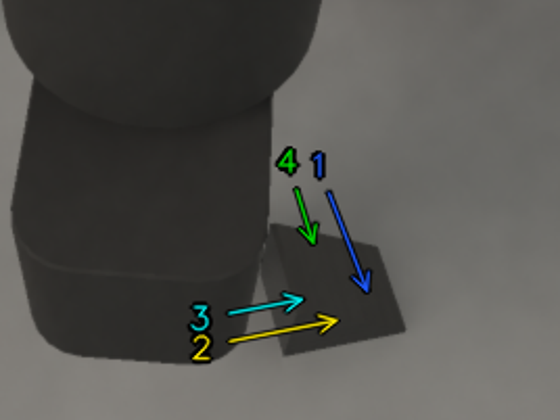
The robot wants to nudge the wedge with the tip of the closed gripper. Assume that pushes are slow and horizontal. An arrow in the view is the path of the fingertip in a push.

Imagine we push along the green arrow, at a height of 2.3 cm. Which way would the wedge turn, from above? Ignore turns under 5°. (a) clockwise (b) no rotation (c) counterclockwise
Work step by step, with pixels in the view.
The push goes from [296, 189] to [312, 242].
In the view, it goes mostly down.
The center of mass is at [319, 290]. Projected to the push's height, it's at [323, 277].
The push's line passes through the center of mass.
Pushing down, through the center of mass, slides it with almost no turn.
Answer: b
